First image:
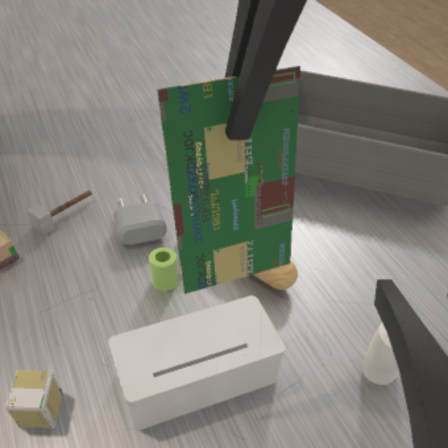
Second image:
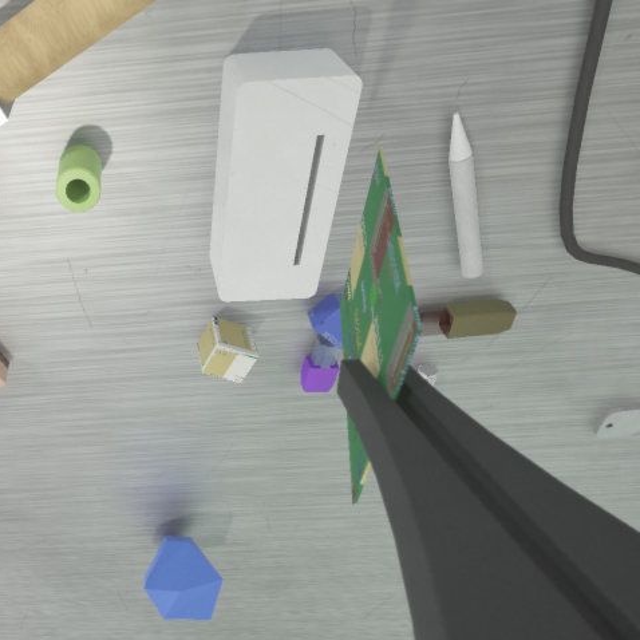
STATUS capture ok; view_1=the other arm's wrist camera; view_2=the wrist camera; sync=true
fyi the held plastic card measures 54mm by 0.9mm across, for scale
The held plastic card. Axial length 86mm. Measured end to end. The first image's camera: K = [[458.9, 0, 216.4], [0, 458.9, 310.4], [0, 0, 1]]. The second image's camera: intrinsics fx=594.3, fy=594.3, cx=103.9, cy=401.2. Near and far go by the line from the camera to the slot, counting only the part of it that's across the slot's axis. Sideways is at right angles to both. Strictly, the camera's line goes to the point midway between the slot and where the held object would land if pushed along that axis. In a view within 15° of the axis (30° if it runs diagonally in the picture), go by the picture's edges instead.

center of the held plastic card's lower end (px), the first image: (238, 278)
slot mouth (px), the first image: (201, 359)
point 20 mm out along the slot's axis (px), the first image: (201, 339)
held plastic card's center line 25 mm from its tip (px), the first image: (237, 231)
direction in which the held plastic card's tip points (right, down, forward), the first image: [0.06, 0.77, 0.64]
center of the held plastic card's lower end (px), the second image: (359, 234)
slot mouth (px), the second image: (307, 205)
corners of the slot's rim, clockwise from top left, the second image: (317, 135), (324, 134), (299, 265), (293, 265)
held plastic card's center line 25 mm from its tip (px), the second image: (364, 277)
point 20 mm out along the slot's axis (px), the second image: (320, 229)
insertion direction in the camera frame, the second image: [0.01, -0.69, 0.72]
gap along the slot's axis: 59.2 mm
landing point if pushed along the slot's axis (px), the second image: (313, 159)
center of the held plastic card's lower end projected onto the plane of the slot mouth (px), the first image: (231, 348)
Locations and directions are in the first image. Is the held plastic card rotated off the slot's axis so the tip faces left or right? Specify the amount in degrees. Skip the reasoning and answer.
6° right
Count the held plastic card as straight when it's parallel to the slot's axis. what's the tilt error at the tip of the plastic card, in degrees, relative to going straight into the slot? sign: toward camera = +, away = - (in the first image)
+12°
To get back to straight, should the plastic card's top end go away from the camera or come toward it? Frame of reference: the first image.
Toward
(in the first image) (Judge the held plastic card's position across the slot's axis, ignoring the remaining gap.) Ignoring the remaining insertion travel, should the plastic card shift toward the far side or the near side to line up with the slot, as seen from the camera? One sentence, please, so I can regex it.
It should shift toward the near side.
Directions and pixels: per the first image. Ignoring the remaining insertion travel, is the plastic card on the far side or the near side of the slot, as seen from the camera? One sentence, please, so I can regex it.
It is on the far side.
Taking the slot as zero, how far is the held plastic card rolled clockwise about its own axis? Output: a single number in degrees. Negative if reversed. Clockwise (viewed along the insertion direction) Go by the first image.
-1
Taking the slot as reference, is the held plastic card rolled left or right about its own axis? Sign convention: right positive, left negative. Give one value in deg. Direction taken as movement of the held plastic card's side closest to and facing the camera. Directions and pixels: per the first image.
1
